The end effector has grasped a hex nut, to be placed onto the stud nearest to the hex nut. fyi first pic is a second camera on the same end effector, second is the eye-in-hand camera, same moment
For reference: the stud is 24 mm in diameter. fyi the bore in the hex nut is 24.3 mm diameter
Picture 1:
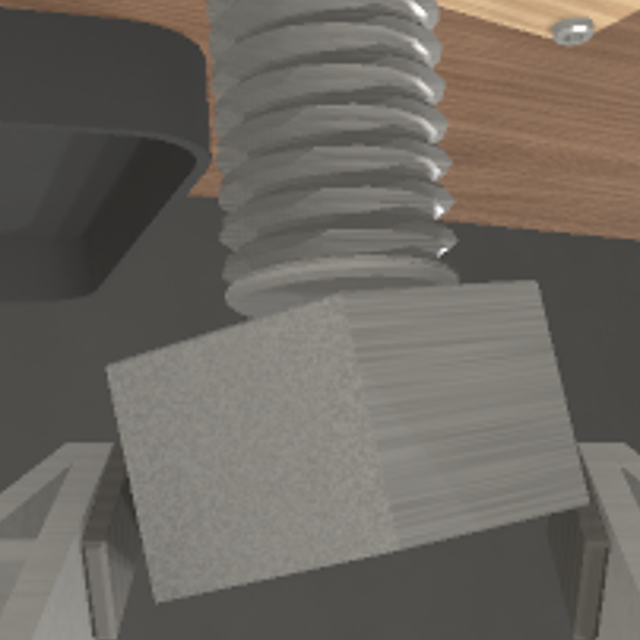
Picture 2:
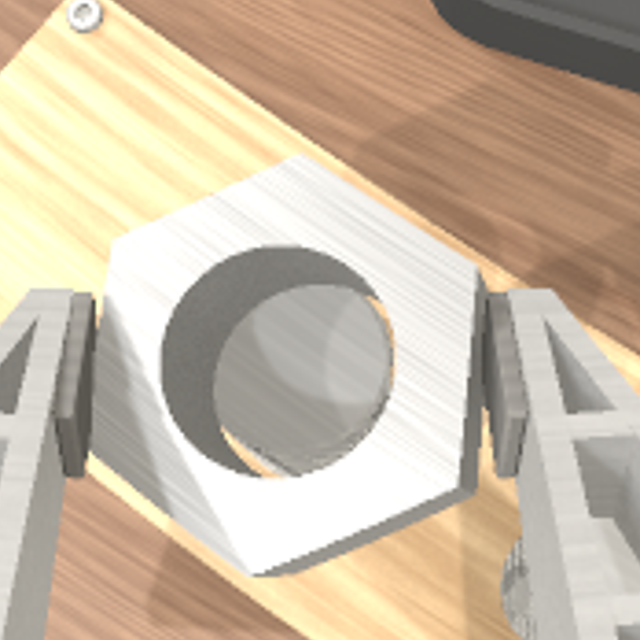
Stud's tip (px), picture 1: (342, 300)
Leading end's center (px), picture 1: (314, 344)
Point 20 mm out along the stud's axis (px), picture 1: (355, 502)
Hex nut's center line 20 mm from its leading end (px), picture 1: (360, 550)
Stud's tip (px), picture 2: (293, 358)
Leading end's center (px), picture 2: (316, 386)
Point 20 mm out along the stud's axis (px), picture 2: (280, 328)
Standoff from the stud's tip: 5 mm
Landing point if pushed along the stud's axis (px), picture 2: (318, 391)
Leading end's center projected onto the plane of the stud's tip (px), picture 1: (311, 294)
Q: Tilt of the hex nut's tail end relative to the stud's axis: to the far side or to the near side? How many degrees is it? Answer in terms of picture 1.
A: 0 degrees
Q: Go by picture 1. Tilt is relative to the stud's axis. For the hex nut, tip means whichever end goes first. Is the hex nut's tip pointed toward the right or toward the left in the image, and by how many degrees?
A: Toward the left, 9°
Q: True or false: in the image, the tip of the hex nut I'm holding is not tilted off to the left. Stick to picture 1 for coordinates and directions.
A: False
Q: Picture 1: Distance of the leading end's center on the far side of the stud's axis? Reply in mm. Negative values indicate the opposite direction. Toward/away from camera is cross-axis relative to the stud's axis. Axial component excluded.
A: -4
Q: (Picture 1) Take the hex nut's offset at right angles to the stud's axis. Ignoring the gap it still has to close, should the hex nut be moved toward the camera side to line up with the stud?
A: No
